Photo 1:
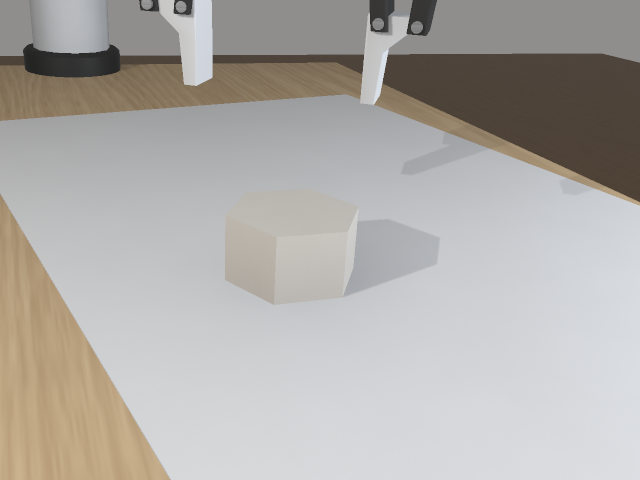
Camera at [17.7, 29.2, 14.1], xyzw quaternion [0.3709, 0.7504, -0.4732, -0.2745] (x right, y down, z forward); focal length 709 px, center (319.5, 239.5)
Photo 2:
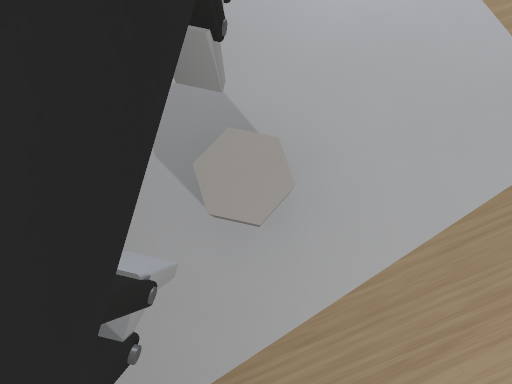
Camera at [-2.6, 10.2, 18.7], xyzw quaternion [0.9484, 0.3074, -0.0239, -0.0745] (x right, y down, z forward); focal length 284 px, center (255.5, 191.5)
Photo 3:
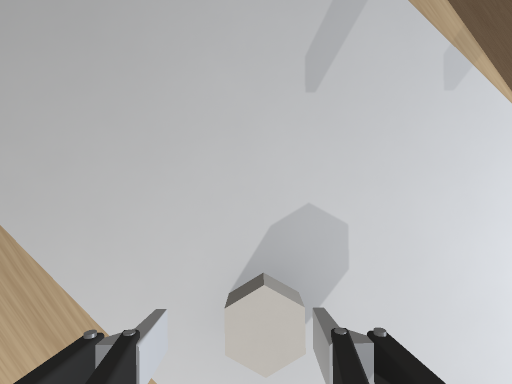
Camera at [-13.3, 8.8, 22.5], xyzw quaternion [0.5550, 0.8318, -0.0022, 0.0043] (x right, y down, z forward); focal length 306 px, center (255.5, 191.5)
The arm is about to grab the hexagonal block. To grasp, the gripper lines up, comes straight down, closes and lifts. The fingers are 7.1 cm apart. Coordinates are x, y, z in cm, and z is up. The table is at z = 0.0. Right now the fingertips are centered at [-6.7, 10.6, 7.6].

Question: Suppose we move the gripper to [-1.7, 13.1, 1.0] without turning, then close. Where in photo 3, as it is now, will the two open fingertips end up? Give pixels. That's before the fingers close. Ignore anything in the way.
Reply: [200, 366] and [301, 366]

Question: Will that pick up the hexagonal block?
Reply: No

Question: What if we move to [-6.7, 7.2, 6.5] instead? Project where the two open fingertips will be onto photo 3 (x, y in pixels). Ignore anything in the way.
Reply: [115, 295] and [250, 294]
